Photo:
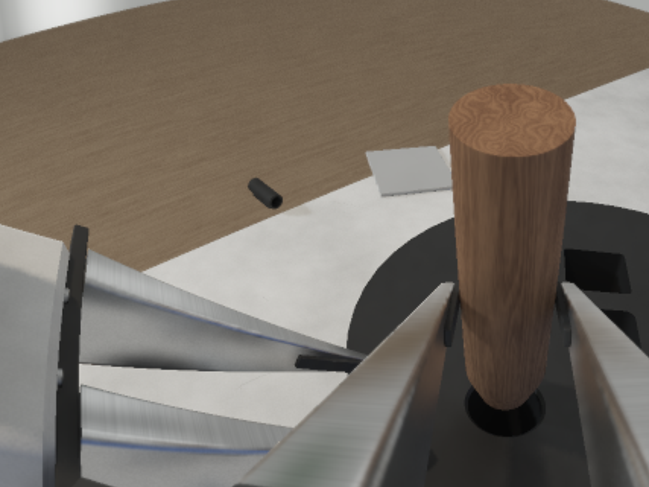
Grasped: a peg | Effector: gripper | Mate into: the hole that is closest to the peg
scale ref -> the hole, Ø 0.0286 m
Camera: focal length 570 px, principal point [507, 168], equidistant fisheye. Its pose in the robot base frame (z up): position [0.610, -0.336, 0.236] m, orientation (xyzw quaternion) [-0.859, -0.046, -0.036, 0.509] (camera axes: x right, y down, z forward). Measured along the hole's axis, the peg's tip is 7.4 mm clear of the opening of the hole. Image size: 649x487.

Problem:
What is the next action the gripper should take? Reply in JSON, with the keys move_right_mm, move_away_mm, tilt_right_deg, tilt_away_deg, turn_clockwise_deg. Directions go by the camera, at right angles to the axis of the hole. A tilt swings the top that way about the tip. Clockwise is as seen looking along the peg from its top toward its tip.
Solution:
{"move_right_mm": 1.2, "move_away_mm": -2.3, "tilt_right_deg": 4, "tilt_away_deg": 12, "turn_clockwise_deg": 0}

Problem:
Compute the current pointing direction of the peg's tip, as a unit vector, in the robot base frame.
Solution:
[0.08, 0.19, -0.98]

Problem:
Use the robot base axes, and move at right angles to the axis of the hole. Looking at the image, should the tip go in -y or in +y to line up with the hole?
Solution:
-y

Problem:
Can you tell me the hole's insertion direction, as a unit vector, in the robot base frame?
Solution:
[0.00, 0.00, -1.00]
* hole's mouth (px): [505, 404]
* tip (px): [505, 387]
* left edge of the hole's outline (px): [468, 398]
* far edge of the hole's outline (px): [510, 377]
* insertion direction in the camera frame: [-0.11, 0.87, 0.48]
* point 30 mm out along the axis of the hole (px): [514, 352]
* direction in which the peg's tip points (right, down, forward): [-0.02, 0.77, 0.64]
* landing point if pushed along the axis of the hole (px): [503, 399]
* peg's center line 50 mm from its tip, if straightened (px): [521, 289]
